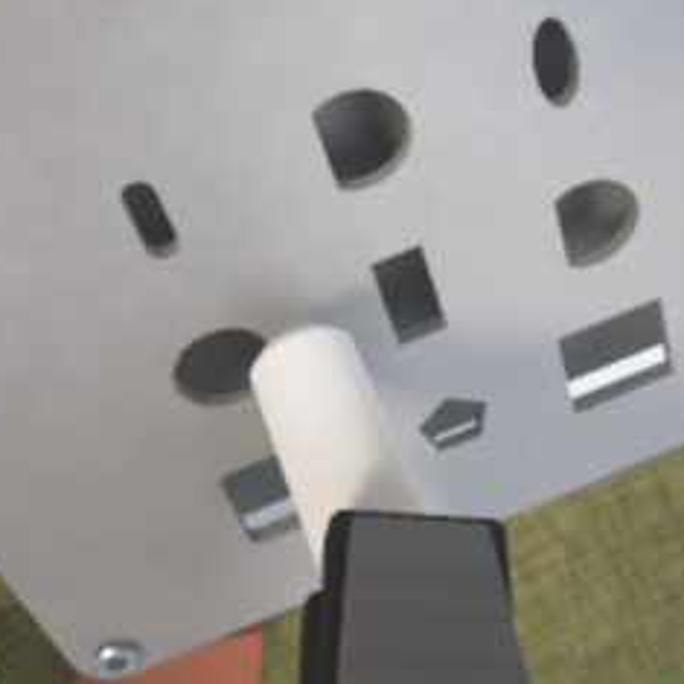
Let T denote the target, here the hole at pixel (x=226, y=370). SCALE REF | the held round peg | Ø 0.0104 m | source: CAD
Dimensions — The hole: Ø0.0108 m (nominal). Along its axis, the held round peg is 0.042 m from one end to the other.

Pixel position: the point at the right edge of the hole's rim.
[275, 356]
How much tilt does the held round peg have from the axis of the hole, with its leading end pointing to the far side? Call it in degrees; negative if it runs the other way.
-19.8
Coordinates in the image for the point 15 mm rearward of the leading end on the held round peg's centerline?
[351, 486]
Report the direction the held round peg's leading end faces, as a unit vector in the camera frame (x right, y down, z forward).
[-0.37, -0.72, 0.59]
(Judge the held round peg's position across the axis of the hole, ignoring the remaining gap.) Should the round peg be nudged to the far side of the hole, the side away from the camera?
Yes
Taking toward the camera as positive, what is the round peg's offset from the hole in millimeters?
8.2 mm
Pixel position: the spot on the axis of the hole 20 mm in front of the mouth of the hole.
[256, 516]
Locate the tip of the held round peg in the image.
[296, 346]
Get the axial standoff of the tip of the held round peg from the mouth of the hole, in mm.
8.4 mm
